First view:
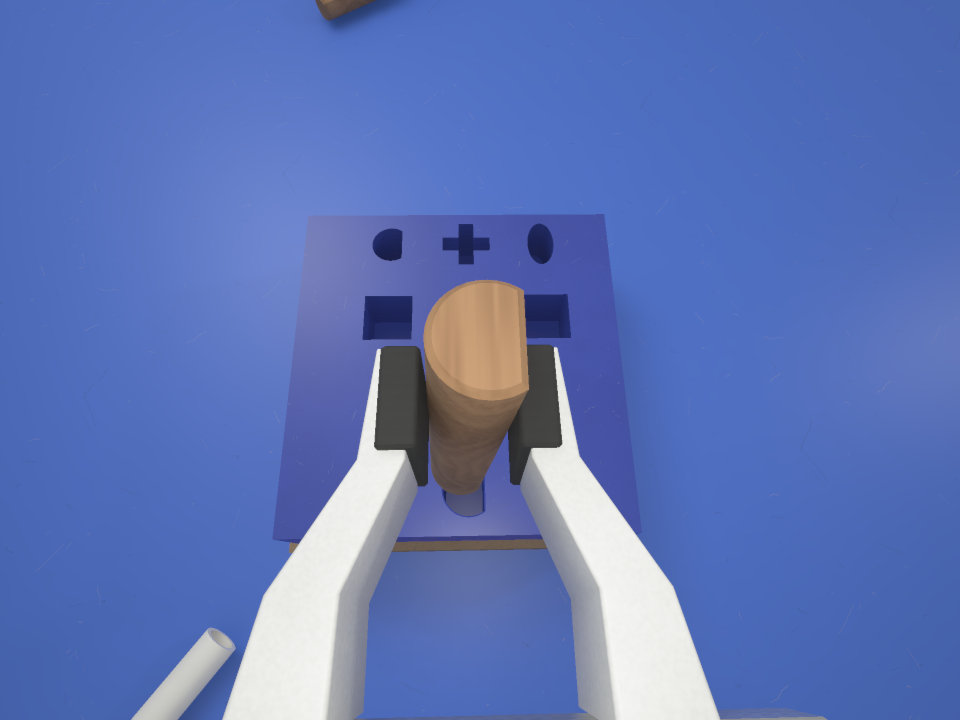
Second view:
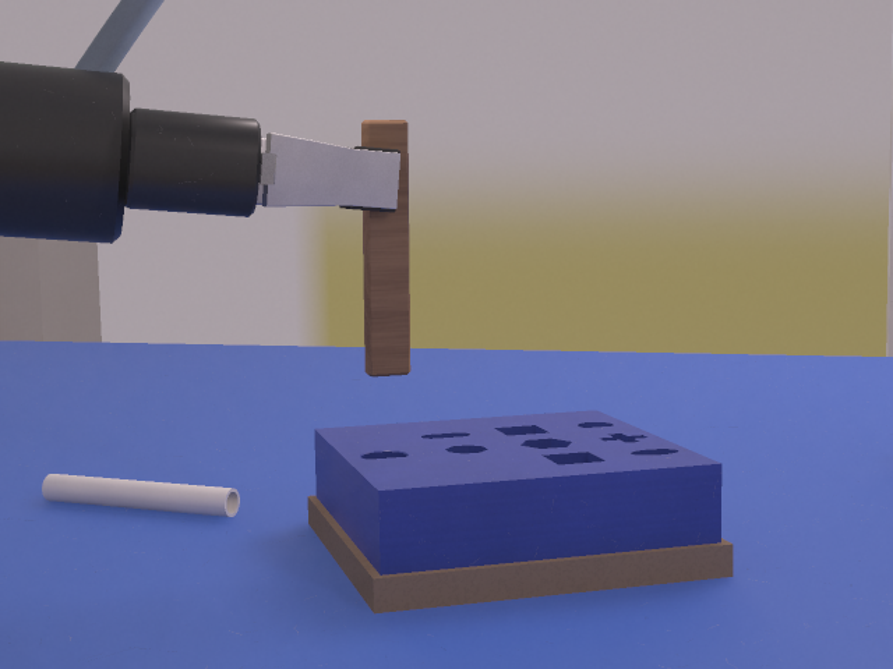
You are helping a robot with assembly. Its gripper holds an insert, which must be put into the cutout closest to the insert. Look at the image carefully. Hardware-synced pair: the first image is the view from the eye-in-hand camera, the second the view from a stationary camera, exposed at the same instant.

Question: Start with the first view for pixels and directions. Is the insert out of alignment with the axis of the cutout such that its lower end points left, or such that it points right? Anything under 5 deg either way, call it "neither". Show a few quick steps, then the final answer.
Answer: Lower end at (460, 465)
50 mm back along its center line: (468, 429)
If it were straight, that would be at (457, 429)
The difference has a component of 11.0 px right
At about 3.98 px/mm, that's 11.0 / 3.98 = 2.8 mm
Its tail end leans asin(2.8 / 50) = 3° that way, so its lower end points left
Answer: neither
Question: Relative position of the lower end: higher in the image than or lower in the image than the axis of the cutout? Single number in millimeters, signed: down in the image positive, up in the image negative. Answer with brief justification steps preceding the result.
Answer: Lower end at (460, 465), cutout at (468, 489)
Gap along the axis ≈ 35.5 mm
Pushed straight in, it lands at (462, 481)
Its miss has a component of 7.8 px up in the image
Scale that way ≈ 2.57 px/mm
Offset = 7.8 / 2.57 = 3.0 mm
Answer: -3.0
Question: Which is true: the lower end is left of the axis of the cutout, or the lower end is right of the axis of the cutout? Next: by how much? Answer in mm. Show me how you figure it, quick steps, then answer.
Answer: Lower end at (460, 465), cutout at (468, 489)
Gap along the axis ≈ 35.5 mm
Pushed straight in, it lands at (462, 481)
Its miss has a component of 6.6 px left
Scale that way ≈ 2.53 px/mm
Offset = 6.6 / 2.53 = 2.6 mm
Answer: 2.6 mm left
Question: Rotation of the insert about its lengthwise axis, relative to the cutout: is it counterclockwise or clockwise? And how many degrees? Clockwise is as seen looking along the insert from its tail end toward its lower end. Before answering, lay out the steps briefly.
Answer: Across its lower end, its midline runs from (441, 465) to (480, 465)
Matched to the cutout, that would run from (441, 465) to (480, 465)
So it's rolled about 0°
Answer: 0 deg
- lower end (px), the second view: (387, 374)
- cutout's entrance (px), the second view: (384, 455)
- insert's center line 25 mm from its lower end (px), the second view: (387, 317)
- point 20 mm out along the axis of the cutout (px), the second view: (383, 410)
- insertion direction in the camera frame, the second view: [0.02, 0.99, 0.11]
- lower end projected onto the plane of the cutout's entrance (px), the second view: (389, 453)
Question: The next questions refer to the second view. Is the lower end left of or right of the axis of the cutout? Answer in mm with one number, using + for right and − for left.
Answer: 2.4
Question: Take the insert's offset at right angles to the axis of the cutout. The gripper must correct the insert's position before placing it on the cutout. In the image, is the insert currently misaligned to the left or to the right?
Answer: To the right
